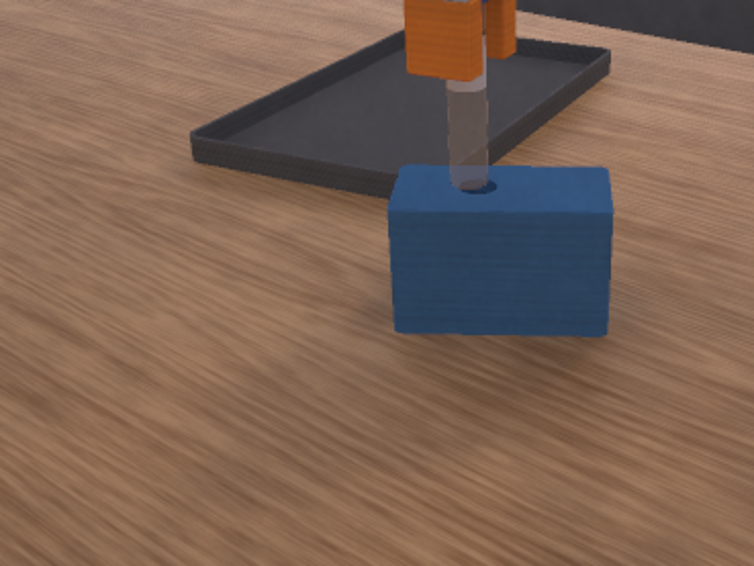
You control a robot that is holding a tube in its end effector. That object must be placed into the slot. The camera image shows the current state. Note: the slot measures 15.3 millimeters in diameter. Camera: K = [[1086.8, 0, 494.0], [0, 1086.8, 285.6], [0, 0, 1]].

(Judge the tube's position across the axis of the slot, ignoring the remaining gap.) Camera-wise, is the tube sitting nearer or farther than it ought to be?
nearer

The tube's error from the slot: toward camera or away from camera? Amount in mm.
Toward camera, 41 mm.

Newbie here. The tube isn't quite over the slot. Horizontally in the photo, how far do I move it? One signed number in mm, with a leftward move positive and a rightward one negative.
-3 mm

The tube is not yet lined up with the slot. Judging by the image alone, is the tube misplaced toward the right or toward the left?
Toward the left

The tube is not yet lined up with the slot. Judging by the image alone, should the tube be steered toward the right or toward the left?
Toward the right
